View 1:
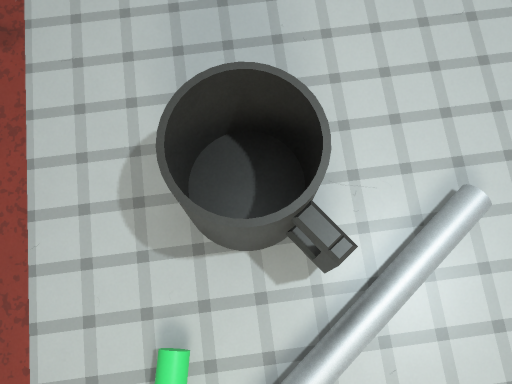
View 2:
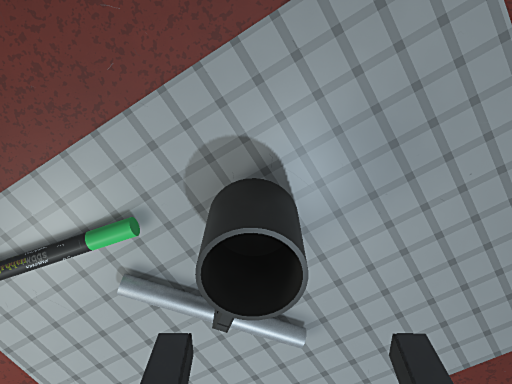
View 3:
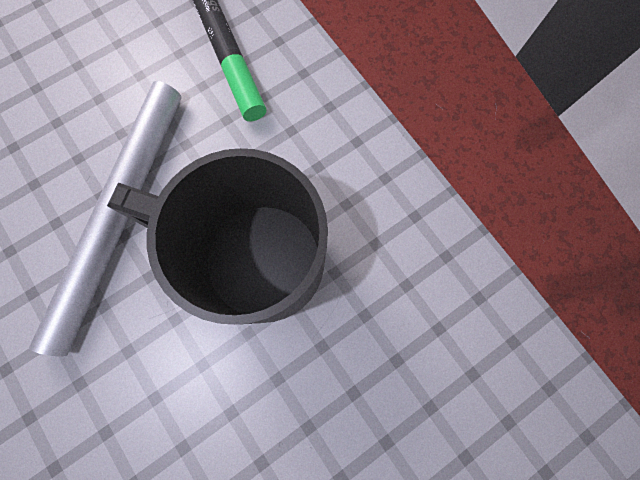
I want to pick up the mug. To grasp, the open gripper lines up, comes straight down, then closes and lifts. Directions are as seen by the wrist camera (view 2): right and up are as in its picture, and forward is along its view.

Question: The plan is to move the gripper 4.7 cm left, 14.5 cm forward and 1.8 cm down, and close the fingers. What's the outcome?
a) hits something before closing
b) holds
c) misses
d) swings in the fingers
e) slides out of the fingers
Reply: b

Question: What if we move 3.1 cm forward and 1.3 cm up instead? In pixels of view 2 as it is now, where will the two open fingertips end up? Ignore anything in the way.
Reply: (204, 282) and (365, 282)

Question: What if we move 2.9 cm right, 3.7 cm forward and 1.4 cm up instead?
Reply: (277, 276) and (432, 276)
